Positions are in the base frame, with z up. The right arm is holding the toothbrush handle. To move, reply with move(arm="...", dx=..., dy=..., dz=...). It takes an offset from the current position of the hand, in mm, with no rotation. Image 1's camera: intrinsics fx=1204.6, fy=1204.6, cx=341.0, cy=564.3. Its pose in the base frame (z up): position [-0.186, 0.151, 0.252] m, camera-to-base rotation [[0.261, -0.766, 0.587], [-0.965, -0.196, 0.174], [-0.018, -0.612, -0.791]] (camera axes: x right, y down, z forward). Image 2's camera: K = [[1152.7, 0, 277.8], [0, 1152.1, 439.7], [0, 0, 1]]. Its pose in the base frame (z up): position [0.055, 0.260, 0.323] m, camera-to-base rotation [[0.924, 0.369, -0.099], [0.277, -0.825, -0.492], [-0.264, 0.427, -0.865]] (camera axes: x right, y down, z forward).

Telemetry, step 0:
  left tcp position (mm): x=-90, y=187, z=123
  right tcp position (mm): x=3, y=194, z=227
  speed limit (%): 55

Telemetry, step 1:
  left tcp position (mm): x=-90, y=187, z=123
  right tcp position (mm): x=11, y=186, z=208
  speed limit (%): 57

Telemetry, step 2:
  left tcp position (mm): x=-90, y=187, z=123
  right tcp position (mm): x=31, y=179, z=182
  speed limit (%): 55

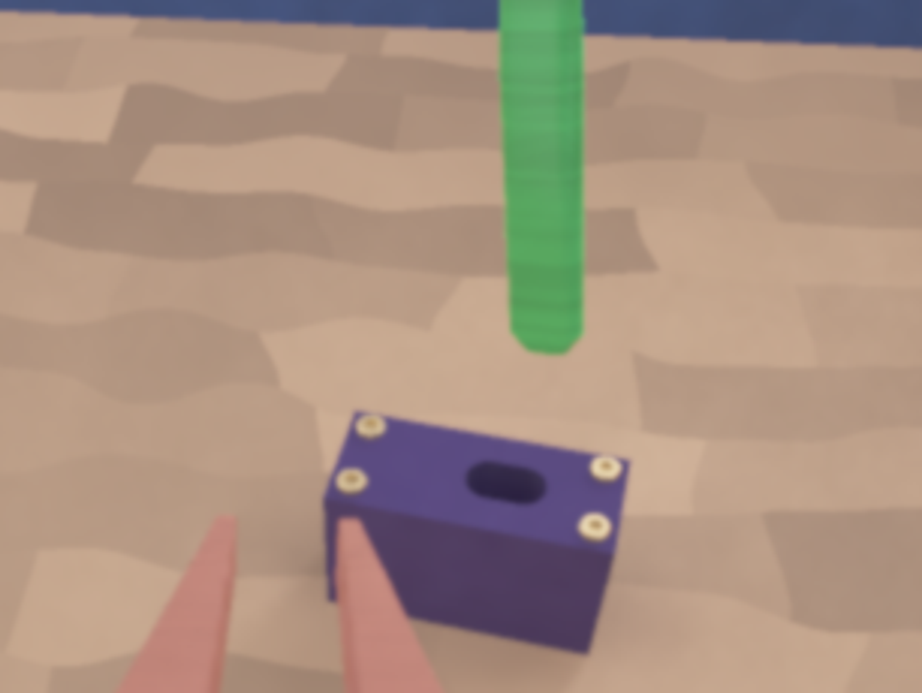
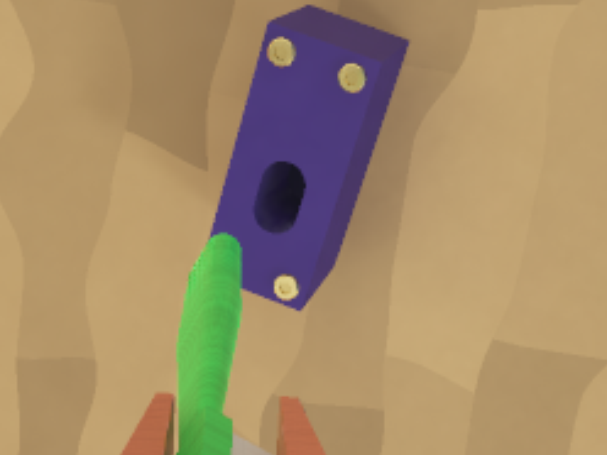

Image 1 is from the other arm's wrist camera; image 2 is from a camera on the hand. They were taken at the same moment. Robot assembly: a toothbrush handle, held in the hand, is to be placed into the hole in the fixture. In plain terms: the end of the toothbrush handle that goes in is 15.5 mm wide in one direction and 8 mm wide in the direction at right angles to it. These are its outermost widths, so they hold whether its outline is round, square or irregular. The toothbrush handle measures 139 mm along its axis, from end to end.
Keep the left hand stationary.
move(arm="left", dx=0, dy=0, dz=0)

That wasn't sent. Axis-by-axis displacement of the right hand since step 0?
x=28, y=-15, z=-45

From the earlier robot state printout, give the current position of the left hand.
x=-90, y=187, z=123

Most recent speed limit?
55%
